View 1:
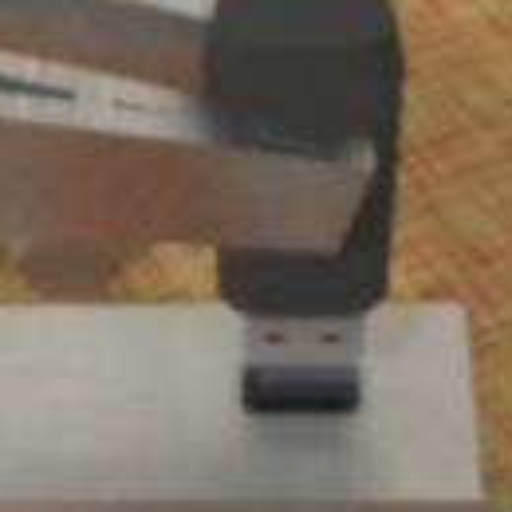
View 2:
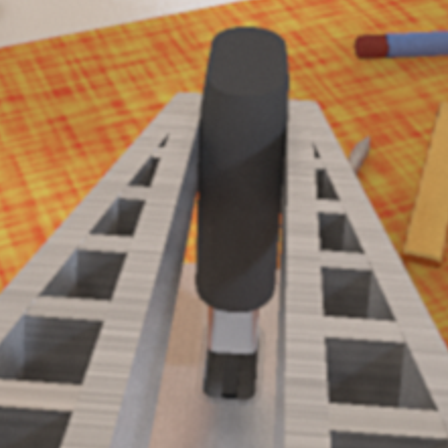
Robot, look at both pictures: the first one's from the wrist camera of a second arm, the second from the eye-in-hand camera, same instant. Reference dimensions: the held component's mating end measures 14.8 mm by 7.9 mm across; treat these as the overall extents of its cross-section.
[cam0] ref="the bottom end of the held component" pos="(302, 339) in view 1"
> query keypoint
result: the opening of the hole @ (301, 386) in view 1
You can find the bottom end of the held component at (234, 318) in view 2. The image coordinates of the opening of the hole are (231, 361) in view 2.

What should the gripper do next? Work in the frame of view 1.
It's lined up and straight, so guide it straight in.
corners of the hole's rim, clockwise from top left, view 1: (241, 360), (361, 360), (363, 414), (240, 414)
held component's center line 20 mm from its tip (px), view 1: (303, 225)
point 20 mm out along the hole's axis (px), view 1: (302, 283)
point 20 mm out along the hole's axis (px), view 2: (237, 269)
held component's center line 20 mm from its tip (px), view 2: (239, 222)
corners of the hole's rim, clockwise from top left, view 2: (209, 323), (260, 327), (255, 401), (200, 397)
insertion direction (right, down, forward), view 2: [-0.06, 0.88, 0.46]
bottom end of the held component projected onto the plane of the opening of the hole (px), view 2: (232, 361)
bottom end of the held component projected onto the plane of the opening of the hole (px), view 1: (301, 387)
